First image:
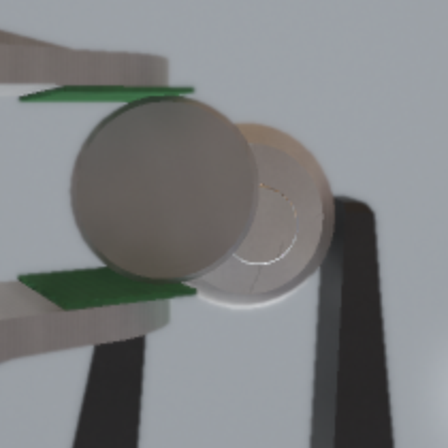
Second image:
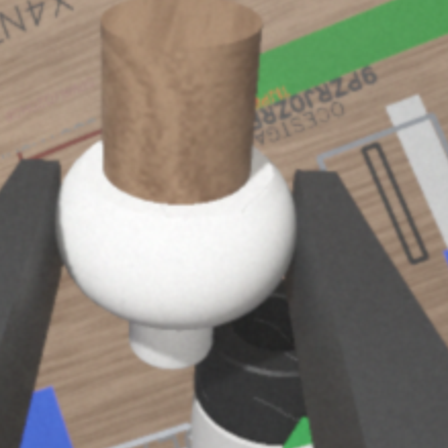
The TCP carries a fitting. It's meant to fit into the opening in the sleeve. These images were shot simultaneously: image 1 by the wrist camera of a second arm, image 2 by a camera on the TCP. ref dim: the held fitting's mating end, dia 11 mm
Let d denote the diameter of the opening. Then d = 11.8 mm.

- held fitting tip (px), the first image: (259, 225)
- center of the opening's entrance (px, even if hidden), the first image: (161, 179)
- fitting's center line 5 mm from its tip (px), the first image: (255, 222)
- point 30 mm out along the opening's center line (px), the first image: (158, 171)
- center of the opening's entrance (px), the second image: (272, 320)
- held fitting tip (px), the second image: (170, 341)
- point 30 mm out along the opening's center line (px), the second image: (292, 126)
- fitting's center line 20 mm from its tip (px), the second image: (174, 214)
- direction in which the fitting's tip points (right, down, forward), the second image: [0.01, 0.91, 0.42]
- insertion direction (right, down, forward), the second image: [0.01, 0.91, 0.42]
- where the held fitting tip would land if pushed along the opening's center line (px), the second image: (170, 342)
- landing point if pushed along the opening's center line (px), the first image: (260, 225)
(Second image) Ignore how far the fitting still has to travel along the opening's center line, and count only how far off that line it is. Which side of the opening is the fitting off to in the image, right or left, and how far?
Left, 13.5 mm
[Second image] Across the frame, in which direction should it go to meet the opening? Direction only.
right
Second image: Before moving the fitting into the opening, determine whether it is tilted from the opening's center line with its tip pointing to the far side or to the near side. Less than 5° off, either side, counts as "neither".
neither
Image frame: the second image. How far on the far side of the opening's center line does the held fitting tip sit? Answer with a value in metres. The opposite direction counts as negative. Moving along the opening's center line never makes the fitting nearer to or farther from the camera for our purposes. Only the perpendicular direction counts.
-0.0068
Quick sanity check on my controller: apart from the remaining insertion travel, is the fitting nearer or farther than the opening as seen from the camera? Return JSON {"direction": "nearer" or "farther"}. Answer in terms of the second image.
{"direction": "nearer"}
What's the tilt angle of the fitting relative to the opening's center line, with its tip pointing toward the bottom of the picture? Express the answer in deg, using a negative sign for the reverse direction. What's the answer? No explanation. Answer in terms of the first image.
0
